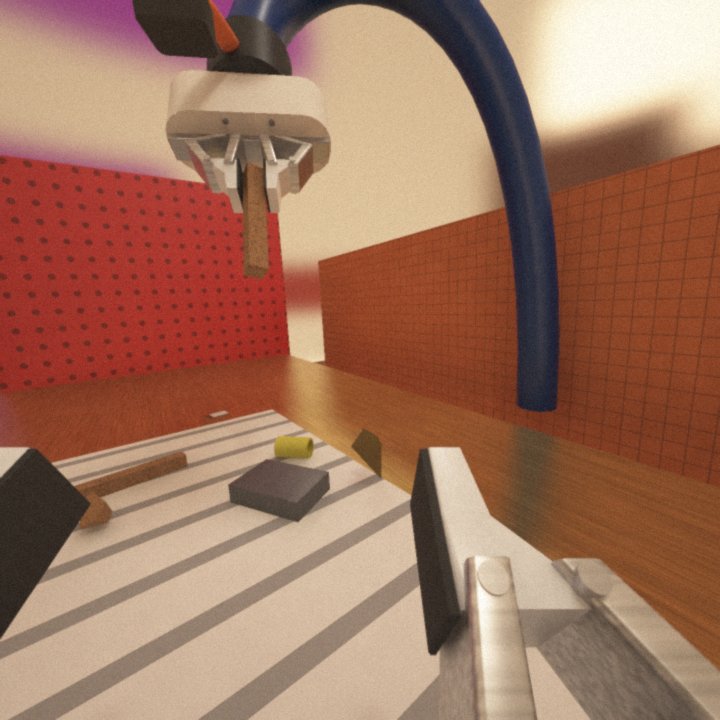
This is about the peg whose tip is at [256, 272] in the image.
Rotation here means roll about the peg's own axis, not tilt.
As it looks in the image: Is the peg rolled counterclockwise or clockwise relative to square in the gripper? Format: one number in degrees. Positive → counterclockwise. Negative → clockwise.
-28
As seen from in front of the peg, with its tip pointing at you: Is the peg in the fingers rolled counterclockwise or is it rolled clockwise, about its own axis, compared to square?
Clockwise
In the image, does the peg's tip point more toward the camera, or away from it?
Toward
